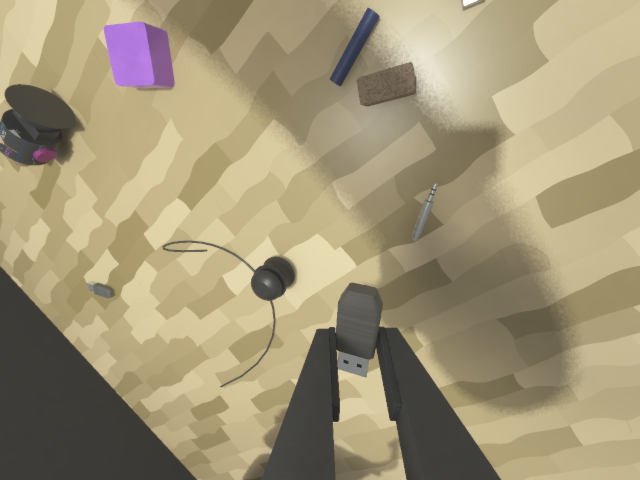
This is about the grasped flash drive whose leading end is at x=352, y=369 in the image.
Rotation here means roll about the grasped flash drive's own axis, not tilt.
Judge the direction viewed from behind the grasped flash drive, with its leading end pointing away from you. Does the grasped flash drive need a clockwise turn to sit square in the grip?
no

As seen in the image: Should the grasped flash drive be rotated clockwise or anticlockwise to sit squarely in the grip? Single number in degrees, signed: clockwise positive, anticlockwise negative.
-18.8
